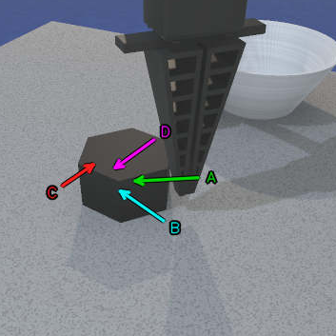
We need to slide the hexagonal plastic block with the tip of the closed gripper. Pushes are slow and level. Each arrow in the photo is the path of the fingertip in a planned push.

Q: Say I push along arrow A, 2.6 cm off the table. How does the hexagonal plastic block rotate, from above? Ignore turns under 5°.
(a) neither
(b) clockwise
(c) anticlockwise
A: b
